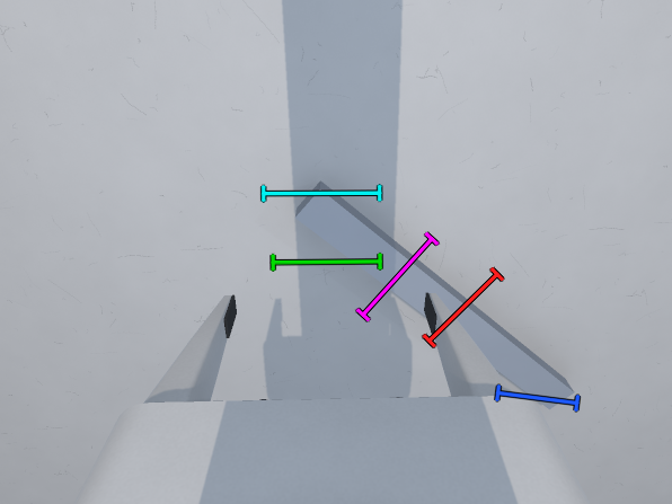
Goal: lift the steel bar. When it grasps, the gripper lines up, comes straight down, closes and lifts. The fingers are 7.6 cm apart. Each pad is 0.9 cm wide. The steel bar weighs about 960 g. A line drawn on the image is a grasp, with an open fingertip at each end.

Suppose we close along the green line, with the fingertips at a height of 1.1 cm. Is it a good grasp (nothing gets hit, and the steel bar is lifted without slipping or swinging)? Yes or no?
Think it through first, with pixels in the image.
Open fingertips: [273, 262] and [380, 261]
Way in: a finger hits the steel bar at [381, 259].
Answer: No
